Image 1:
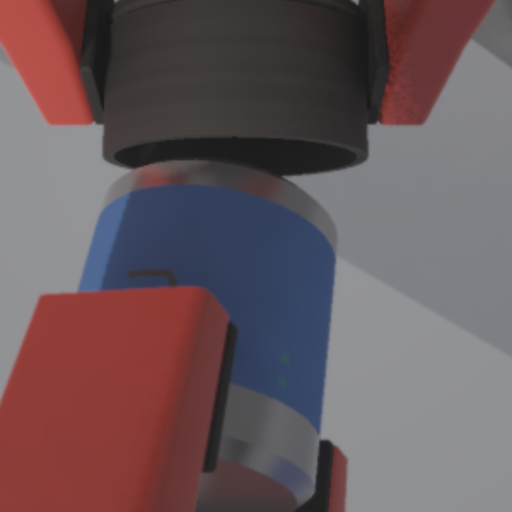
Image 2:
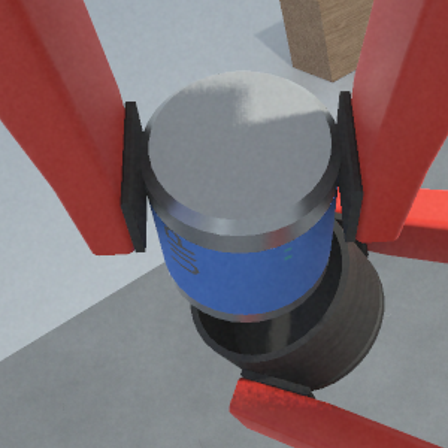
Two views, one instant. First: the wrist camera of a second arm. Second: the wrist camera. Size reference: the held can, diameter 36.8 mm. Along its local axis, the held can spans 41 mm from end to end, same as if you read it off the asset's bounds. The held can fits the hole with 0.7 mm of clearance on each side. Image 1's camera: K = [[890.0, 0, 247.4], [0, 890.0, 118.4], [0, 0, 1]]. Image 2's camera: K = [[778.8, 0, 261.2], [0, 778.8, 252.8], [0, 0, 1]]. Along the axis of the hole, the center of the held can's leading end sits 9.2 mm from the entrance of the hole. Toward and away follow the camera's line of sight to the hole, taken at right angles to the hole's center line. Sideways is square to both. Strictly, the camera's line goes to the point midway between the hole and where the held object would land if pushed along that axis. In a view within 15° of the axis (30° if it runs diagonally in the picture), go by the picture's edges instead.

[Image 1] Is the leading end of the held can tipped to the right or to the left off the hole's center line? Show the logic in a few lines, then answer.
Leading end at (221, 218)
10 mm back along its center line: (210, 275)
If it were straight, that would be at (220, 283)
The difference has a component of 9.9 px to the left
At about 6.58 px/mm, that's 9.9 / 6.58 = 1.5 mm
Its rear end leans asin(1.5 / 10) = 9° that way, so its leading end points to the right
Answer: right

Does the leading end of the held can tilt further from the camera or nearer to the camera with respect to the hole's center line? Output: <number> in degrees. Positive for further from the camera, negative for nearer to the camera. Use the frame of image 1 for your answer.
25

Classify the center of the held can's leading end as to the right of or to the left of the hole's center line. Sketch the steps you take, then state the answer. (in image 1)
Leading end at (221, 218), hole at (235, 159)
Gap along the axis ≈ 9.2 mm
Pushed straight in, it lands at (221, 160)
Its miss has a component of 14.0 px to the left
Scale that way ≈ 6.32 px/mm
Offset = 14.0 / 6.32 = 2.2 mm
Answer: left

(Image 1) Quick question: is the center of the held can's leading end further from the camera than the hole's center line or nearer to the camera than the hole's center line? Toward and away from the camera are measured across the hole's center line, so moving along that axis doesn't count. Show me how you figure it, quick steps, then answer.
Image 1: leading end at (221, 218), hole at (235, 159)
Image 2: leading end at (247, 250), hole at (266, 277)
Let g be the gap along the axis, d the offset away from image 1's camera, and s the offset to the right in image 1
s ≈ -2.2 mm
In image 1 it looks 9.2 mm out along the axis: 0.99 g + 0.16 d = 9.2
In image 2 it looks 7.1 mm out along the axis: 0.62 g + 0.7 d - 0.36 s = 7.1
Solving: g = 9.1 mm, d = 0.9 mm
Answer: further

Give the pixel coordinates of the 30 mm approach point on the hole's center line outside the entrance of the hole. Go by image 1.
(235, 355)

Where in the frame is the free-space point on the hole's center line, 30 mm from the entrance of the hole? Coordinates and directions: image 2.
(197, 215)

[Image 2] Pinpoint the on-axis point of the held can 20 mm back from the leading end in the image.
(244, 203)

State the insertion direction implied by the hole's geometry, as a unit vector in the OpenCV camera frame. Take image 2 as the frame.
[0.47, 0.44, 0.77]

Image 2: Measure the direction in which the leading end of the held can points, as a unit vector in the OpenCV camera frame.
[0.02, 0.48, 0.88]

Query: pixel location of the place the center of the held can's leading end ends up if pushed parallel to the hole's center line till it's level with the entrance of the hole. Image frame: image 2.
(266, 268)

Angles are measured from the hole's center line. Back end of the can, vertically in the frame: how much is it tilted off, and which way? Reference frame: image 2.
19°, up

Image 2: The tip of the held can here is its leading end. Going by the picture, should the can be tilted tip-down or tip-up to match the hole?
tip-up
